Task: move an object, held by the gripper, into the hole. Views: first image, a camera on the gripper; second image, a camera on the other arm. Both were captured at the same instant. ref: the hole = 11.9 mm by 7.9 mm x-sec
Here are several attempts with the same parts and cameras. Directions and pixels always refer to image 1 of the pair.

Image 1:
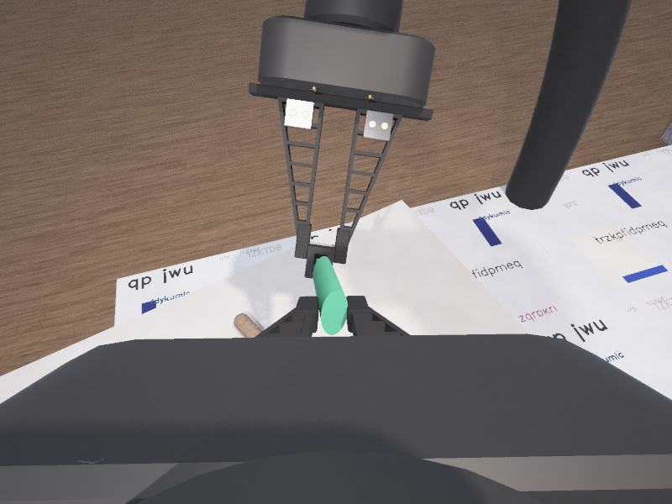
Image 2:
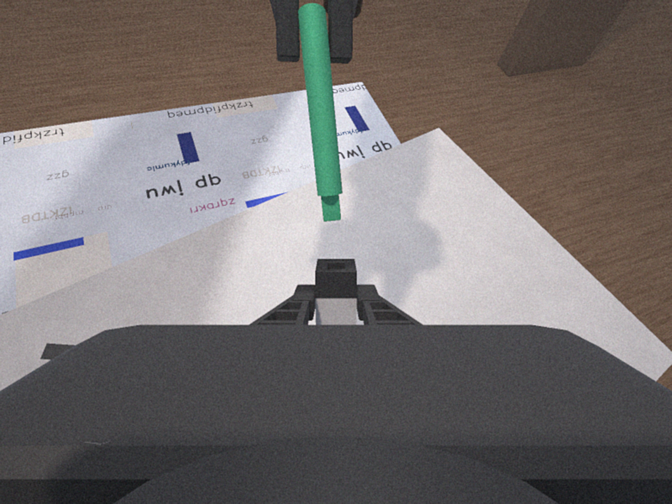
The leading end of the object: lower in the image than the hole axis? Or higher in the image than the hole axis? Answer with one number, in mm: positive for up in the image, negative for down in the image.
0.5
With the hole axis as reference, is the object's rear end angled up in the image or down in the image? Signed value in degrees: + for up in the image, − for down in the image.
-3
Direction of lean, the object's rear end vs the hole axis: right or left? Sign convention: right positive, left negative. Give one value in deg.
5
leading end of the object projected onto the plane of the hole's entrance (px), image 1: [321, 262]

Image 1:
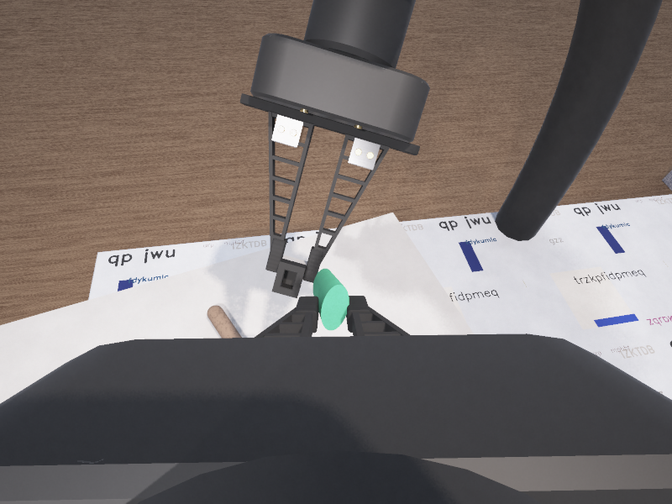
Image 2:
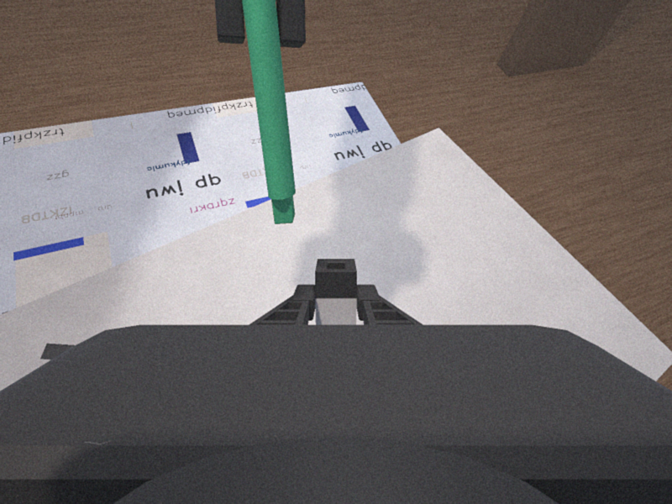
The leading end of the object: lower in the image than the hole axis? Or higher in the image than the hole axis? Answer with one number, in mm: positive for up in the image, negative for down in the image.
4.0
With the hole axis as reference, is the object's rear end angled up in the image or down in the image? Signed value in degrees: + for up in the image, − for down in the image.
6
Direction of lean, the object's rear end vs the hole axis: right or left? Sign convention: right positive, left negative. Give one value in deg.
6
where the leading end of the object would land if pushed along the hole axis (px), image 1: [322, 274]

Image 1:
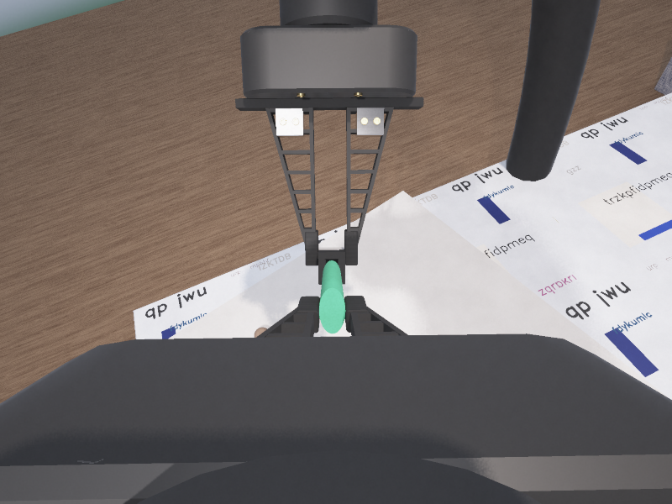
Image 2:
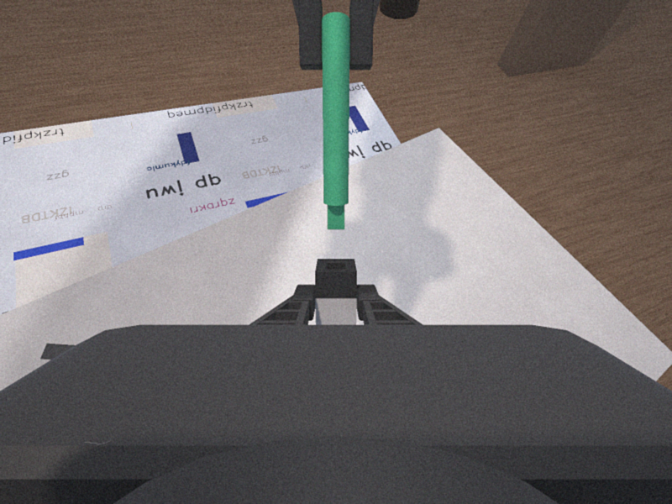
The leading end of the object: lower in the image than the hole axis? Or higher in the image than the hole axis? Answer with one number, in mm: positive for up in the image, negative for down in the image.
0.0
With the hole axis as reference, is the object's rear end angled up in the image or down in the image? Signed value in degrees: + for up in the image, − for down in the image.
0
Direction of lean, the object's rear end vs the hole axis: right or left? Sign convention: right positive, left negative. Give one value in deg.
0
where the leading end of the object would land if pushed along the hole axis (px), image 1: [331, 268]
